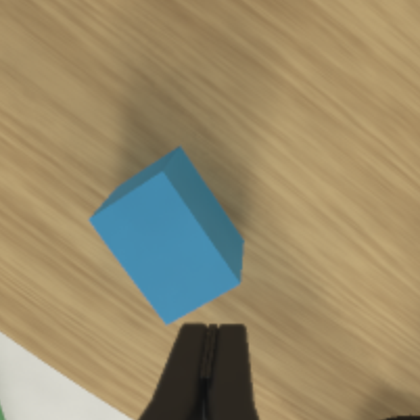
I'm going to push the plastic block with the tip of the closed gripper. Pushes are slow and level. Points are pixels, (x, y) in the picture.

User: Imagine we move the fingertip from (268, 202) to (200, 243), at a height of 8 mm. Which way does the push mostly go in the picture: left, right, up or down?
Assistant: left

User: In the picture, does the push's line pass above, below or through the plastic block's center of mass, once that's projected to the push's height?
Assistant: Below it

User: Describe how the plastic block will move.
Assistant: It slides, and turns clockwise by about 40° (seen from above).
